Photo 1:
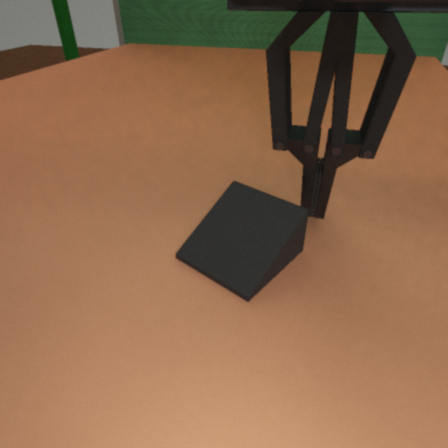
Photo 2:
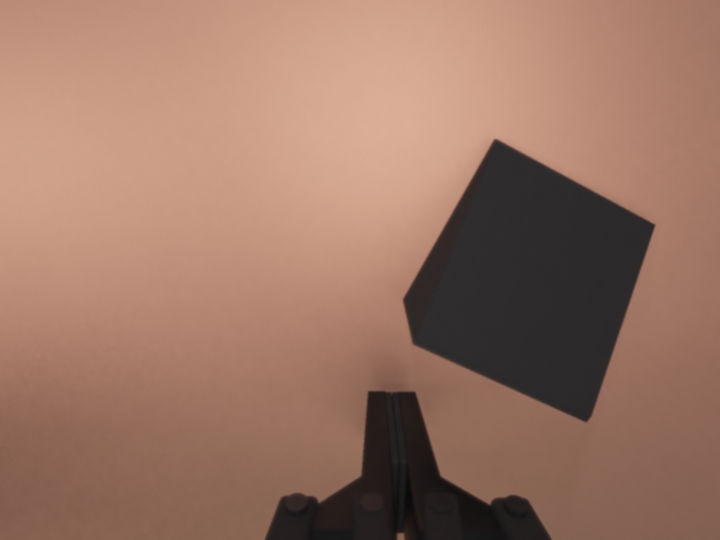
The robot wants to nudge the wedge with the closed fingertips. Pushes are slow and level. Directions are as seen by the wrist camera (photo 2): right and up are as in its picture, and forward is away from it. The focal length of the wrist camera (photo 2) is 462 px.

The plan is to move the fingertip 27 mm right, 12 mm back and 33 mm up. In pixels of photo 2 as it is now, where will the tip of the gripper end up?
[491, 315]

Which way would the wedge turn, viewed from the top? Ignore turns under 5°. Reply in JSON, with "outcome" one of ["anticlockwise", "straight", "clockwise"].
{"outcome": "straight"}
